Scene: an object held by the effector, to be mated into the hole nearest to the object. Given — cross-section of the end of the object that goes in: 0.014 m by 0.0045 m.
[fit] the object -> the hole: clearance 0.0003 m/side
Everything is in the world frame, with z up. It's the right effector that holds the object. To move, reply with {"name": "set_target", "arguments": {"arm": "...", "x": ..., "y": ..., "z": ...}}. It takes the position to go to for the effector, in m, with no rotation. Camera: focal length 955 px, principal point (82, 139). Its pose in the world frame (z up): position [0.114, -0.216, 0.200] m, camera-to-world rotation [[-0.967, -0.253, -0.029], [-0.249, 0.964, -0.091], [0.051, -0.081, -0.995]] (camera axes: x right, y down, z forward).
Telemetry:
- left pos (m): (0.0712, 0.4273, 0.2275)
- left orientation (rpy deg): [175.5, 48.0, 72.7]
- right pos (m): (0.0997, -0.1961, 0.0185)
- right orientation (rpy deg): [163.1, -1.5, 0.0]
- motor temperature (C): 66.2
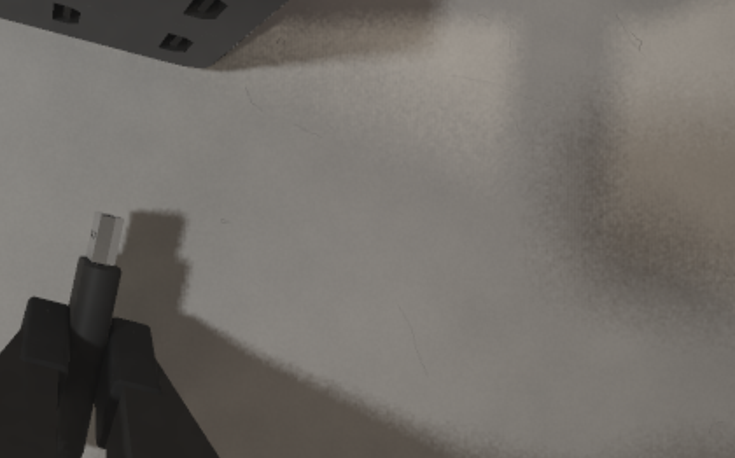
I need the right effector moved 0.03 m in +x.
{"name": "set_target", "arguments": {"arm": "right", "x": 0.1297, "y": -0.1961, "z": 0.0185}}

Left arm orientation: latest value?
[175.5, 48.0, 72.7]
